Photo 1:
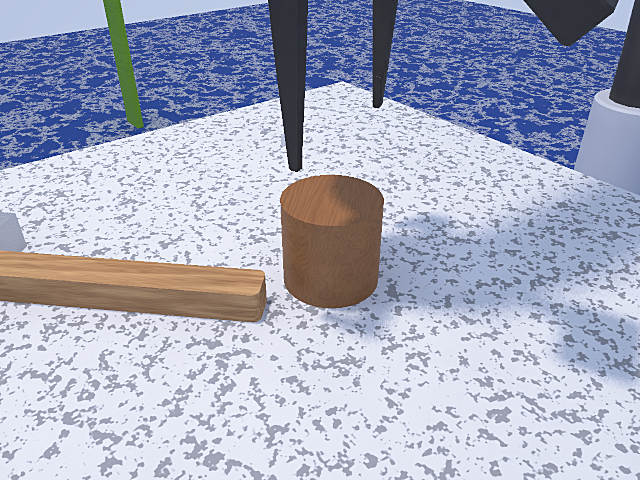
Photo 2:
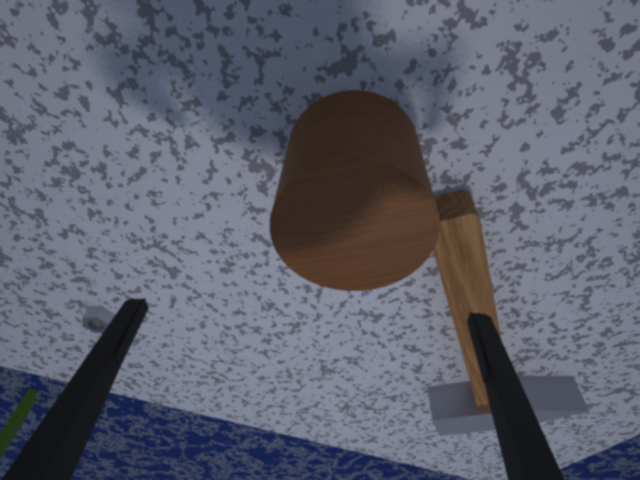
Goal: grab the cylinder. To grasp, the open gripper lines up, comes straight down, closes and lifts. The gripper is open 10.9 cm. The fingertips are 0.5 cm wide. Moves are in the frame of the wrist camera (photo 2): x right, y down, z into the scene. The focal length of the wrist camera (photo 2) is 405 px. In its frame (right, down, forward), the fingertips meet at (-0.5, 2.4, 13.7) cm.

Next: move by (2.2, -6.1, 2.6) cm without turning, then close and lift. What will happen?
It slips out as the fingers close.
